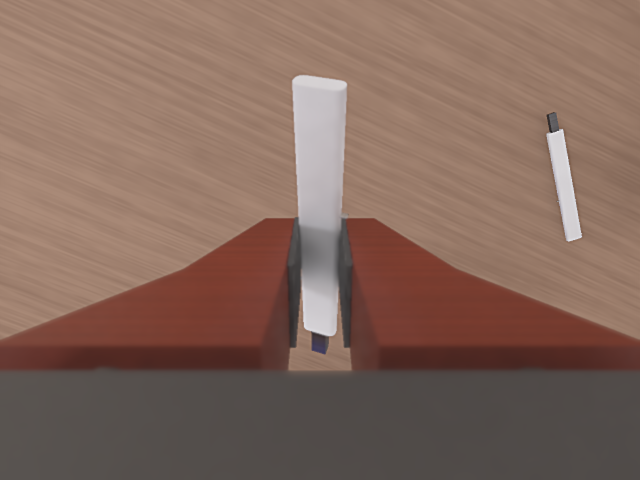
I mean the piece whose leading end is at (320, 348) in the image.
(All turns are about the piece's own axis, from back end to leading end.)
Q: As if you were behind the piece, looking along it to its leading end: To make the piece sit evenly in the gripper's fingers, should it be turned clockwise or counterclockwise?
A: Counterclockwise
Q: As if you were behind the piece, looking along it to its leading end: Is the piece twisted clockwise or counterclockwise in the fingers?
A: Clockwise
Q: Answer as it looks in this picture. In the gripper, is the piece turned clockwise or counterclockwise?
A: Clockwise
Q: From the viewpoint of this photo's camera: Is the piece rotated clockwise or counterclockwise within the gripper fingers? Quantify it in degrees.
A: 19 degrees clockwise
